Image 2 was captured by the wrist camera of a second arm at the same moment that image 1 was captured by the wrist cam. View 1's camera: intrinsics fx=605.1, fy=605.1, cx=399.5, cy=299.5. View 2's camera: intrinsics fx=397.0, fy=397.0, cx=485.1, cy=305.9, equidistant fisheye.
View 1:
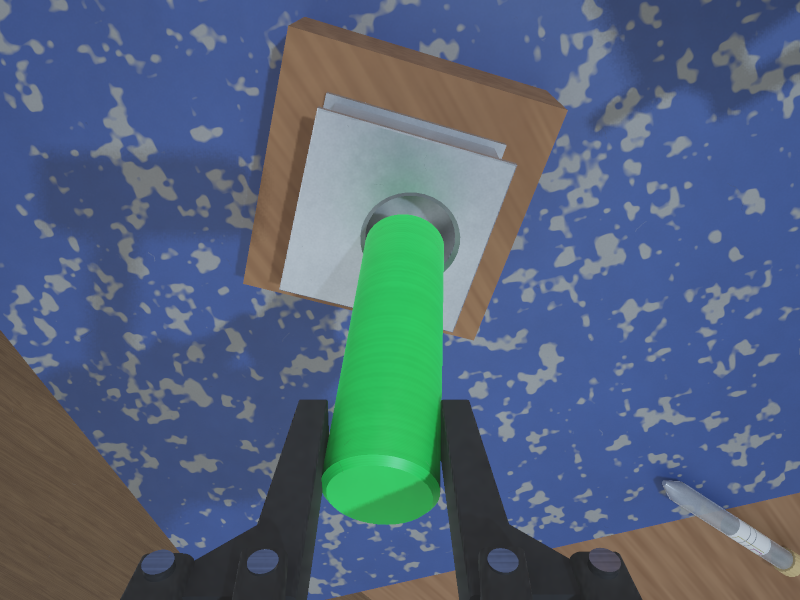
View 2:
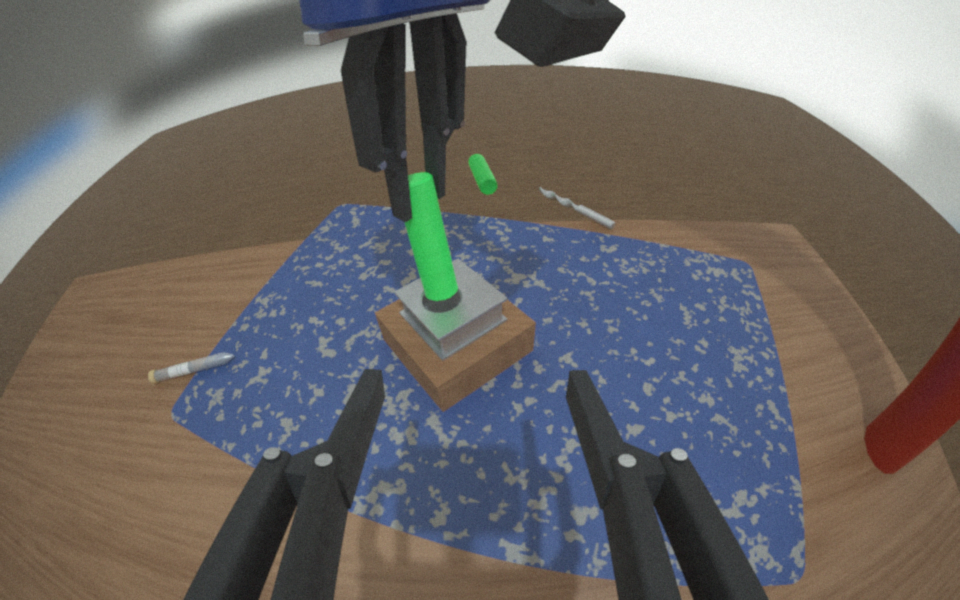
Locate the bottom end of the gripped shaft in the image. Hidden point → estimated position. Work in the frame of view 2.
(441, 292)
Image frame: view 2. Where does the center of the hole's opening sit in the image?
(440, 297)
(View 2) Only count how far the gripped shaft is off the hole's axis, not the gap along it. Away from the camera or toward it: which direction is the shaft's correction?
Toward the camera.
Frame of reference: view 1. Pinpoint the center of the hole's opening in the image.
(410, 240)
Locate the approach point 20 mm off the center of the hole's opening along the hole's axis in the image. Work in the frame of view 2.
(437, 276)
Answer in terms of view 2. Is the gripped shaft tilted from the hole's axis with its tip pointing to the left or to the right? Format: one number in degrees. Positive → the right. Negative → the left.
5.4
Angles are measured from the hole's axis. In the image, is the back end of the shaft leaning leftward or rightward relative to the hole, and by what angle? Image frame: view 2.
Leftward, 5.4°
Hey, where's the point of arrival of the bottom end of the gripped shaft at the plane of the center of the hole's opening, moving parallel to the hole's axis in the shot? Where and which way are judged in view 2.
(442, 296)
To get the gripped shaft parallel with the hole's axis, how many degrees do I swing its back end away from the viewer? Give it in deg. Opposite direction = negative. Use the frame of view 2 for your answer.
-10.3
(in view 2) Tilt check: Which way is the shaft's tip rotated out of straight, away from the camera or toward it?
The tip is rotated 10.3° toward the camera.
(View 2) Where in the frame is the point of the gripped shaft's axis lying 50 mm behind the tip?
(425, 230)
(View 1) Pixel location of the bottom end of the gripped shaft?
(404, 245)
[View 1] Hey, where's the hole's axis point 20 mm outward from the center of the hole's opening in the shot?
(410, 268)
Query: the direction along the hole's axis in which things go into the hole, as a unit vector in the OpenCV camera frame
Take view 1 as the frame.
[0.01, -0.49, 0.87]
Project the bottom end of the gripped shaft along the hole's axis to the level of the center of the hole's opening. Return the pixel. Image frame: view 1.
(404, 239)
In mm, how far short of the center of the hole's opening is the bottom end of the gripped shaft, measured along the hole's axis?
4.2 mm
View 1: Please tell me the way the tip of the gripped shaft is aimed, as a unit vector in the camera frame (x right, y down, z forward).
[0.06, -0.65, 0.76]
